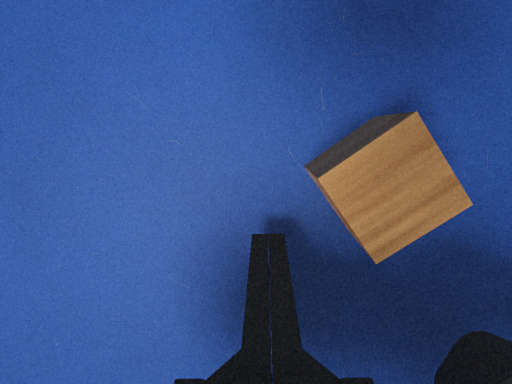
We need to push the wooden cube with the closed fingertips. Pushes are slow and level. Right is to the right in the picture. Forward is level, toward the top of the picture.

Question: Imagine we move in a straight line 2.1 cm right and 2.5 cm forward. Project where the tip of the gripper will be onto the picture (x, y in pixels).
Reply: [325, 177]

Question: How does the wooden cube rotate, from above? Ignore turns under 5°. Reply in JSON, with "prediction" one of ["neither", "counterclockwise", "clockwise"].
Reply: {"prediction": "clockwise"}

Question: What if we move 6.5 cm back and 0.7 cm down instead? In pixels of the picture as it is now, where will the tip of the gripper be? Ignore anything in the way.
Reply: [267, 373]
